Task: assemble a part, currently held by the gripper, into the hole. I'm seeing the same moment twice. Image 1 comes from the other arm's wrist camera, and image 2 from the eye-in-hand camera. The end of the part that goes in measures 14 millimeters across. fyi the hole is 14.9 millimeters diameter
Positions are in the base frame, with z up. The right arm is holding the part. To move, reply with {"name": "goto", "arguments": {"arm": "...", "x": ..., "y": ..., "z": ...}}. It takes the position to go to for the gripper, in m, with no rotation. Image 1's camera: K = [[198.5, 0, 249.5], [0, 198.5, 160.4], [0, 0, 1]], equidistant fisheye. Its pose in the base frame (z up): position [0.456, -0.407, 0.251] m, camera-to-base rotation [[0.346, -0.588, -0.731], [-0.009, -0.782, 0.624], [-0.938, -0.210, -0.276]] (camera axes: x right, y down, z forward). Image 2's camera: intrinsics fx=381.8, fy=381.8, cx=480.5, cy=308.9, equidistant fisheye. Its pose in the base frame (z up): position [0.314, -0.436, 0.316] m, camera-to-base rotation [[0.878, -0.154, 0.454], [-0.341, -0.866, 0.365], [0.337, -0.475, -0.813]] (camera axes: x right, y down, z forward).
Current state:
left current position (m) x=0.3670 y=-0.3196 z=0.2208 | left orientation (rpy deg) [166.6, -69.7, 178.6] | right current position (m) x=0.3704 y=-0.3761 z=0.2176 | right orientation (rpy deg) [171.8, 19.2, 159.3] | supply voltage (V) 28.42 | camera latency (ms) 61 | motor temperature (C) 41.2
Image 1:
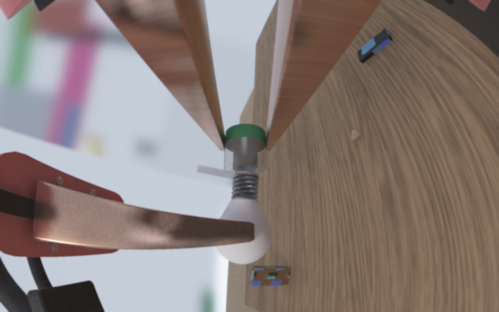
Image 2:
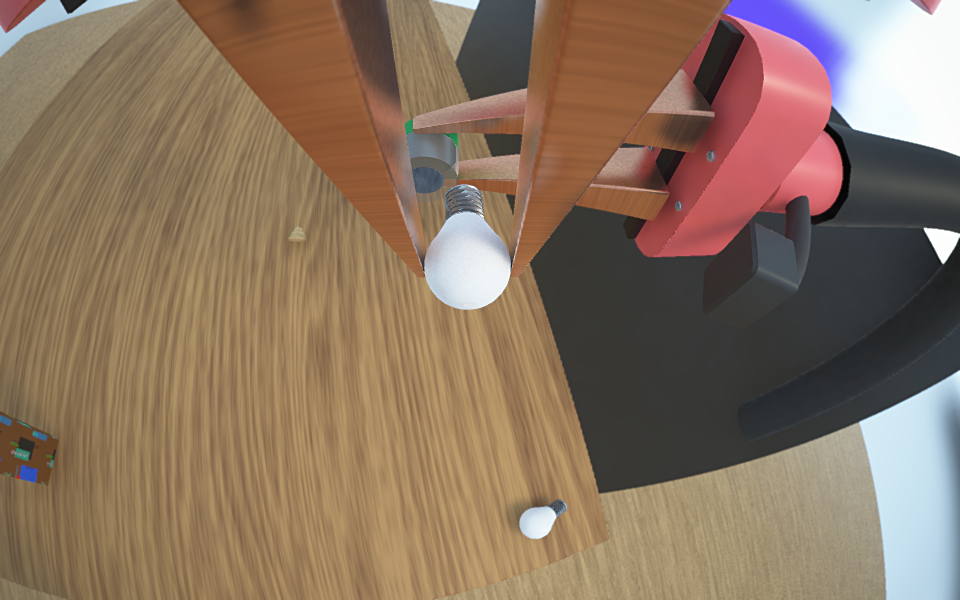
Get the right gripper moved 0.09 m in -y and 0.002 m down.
{"name": "goto", "arguments": {"arm": "right", "x": 0.3704, "y": -0.4661, "z": 0.2156}}
